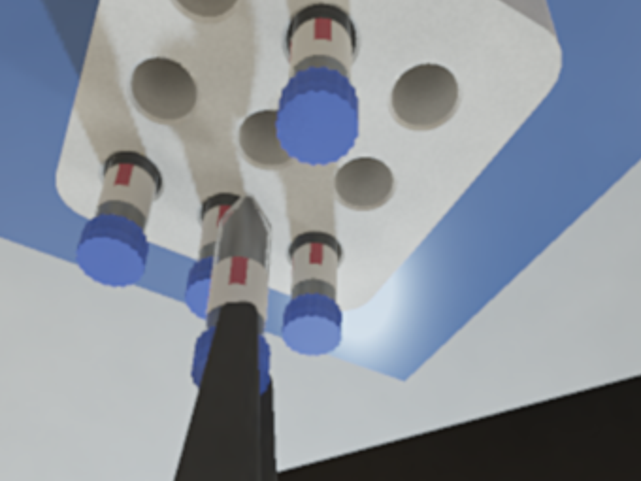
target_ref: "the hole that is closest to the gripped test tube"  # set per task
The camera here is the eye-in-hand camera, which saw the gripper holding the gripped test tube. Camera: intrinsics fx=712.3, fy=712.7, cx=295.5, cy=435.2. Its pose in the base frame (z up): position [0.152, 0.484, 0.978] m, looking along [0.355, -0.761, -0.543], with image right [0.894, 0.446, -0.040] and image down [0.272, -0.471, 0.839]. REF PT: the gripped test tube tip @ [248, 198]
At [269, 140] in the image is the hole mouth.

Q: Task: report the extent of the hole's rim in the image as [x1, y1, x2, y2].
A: [237, 111, 300, 167]
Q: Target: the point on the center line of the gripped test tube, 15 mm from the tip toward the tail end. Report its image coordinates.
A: [243, 249]
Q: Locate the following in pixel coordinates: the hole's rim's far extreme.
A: [266, 167]
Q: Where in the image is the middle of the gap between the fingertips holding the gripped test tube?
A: [249, 344]
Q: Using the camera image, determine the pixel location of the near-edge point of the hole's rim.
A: [272, 112]
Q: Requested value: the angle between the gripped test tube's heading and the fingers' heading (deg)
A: 0.8
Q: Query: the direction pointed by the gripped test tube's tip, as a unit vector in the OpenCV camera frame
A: [0.03, -0.84, 0.54]
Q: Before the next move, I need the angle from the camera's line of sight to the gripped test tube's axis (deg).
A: 39.5
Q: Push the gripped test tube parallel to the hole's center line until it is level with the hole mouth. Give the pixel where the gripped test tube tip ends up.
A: [252, 167]
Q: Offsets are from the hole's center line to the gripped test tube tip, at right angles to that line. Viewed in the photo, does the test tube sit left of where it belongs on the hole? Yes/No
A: Yes
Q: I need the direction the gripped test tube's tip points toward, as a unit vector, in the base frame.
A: [-0.01, 0.00, -1.00]
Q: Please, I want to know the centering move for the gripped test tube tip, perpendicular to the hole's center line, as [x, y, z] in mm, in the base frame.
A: [0.5, 7.7, 0.0]
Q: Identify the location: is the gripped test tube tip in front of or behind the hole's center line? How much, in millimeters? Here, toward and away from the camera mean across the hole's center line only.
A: 7 mm behind
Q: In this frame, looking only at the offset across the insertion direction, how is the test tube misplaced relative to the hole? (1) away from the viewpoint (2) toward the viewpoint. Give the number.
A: 1
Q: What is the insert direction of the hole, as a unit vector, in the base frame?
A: [0.00, 0.00, -1.00]
